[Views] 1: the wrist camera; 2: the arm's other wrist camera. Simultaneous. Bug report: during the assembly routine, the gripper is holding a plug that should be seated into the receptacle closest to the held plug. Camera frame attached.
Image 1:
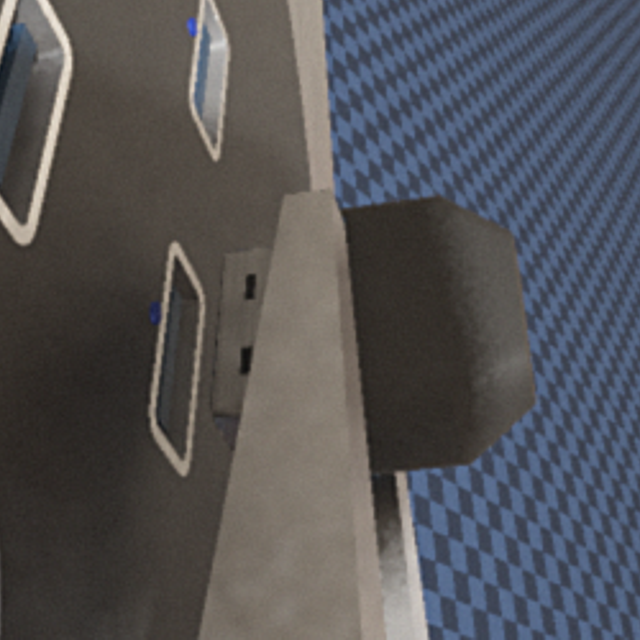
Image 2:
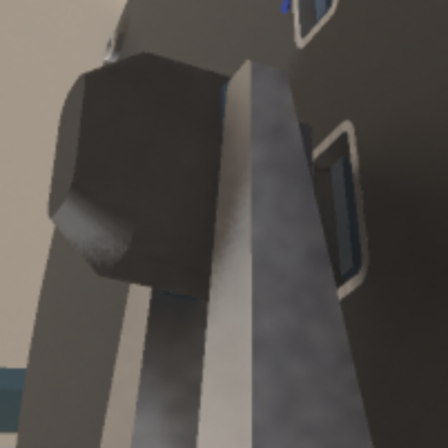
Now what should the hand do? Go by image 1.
It's lined up and straight, so guide it straight in.
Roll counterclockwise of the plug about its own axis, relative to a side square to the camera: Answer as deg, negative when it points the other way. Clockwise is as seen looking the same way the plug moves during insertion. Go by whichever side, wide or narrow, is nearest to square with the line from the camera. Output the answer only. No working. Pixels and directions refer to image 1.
-32
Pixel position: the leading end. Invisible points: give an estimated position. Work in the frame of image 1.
(228, 350)
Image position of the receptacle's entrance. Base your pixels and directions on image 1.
(179, 354)
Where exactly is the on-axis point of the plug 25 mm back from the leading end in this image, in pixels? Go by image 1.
(508, 317)
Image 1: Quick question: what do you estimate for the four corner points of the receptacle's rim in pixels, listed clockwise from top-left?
(174, 249), (200, 299), (184, 466), (153, 421)
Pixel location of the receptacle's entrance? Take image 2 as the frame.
(335, 212)
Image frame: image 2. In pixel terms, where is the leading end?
(297, 203)
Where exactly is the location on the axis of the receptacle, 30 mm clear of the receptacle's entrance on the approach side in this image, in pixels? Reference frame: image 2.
(76, 144)
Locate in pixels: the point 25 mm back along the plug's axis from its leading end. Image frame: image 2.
(78, 146)
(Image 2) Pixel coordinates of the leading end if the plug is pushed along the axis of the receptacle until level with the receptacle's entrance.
(335, 213)
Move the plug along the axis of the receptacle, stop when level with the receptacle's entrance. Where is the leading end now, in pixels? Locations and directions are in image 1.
(178, 356)
